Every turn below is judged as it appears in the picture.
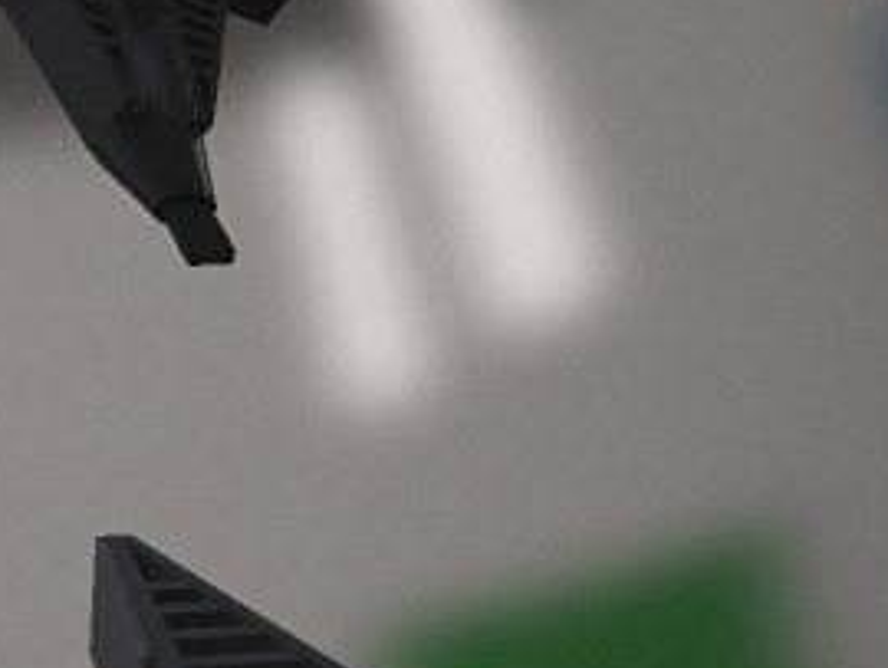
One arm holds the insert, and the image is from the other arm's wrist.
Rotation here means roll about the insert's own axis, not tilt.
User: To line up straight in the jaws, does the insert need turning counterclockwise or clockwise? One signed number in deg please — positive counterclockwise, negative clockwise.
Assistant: -18
